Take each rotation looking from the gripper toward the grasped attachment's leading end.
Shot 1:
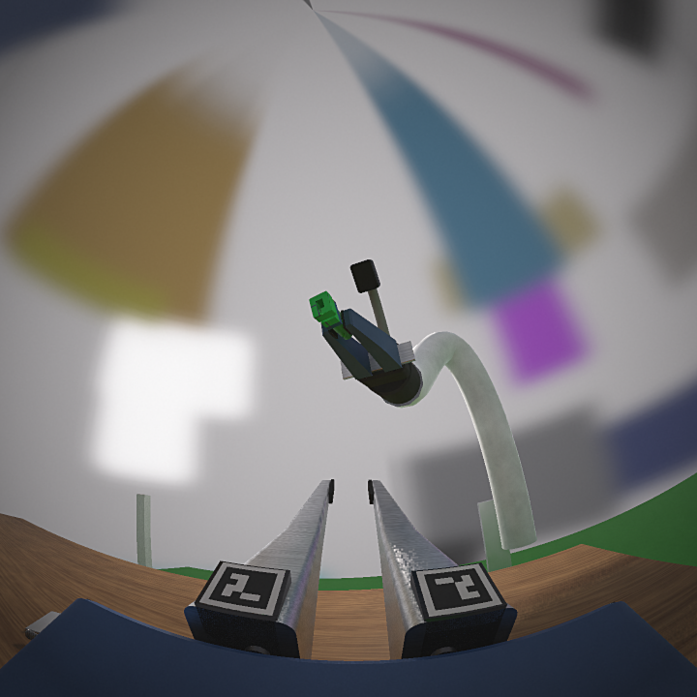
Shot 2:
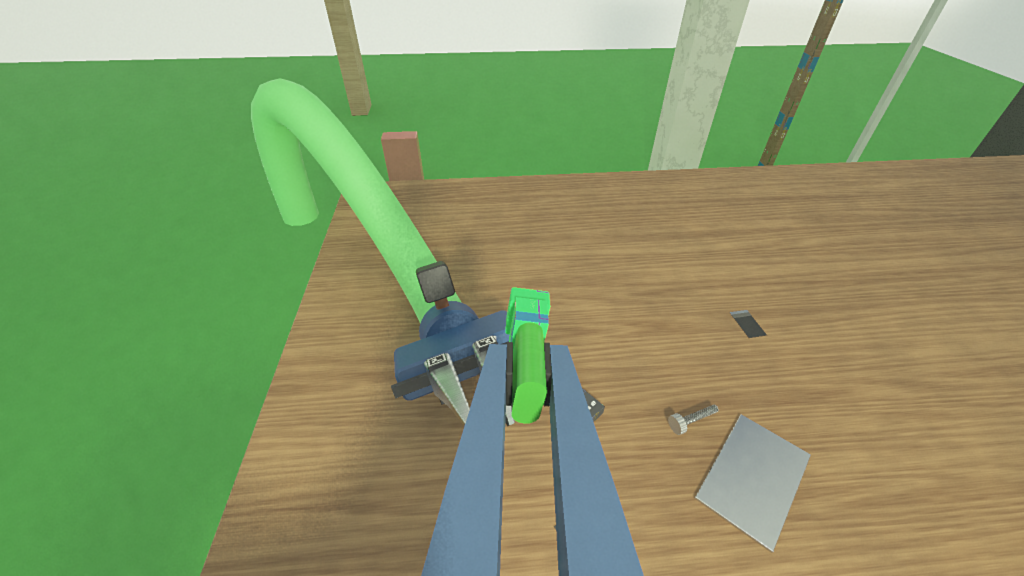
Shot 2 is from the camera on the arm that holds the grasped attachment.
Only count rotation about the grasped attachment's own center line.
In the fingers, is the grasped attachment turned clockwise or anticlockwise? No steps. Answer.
clockwise
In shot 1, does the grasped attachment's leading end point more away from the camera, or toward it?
toward
